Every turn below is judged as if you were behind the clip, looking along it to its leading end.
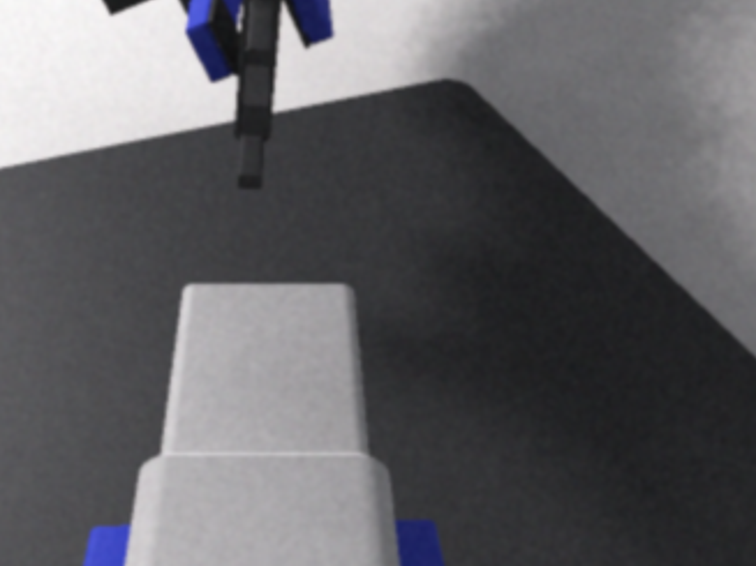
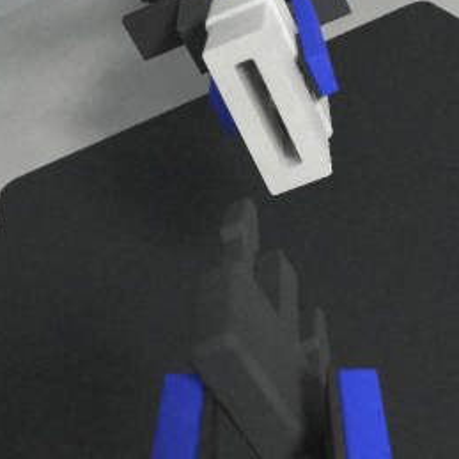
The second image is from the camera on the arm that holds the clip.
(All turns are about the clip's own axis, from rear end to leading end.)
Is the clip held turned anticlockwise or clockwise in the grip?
Anticlockwise

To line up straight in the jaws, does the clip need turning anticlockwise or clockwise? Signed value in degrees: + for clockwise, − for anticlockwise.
28

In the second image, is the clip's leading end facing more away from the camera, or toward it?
Away
